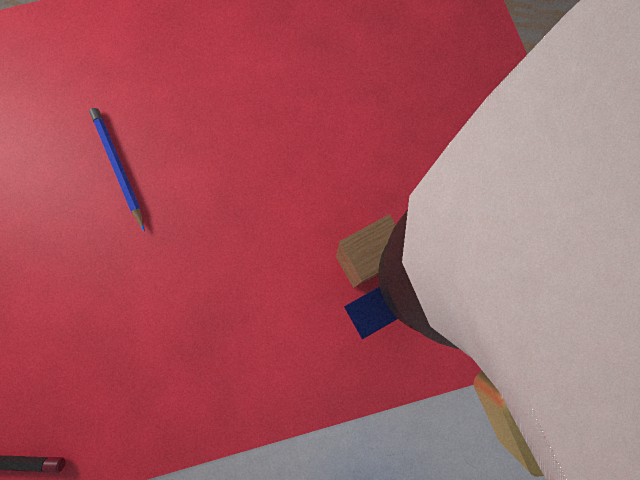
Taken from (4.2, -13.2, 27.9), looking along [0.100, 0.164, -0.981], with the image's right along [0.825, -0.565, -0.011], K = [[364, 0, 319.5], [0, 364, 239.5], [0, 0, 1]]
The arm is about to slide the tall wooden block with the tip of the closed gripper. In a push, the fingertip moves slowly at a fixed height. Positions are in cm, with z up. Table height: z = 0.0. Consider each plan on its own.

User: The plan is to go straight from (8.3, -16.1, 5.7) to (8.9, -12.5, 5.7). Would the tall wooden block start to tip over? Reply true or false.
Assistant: true

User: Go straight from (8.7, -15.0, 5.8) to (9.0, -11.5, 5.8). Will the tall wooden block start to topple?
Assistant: Yes.
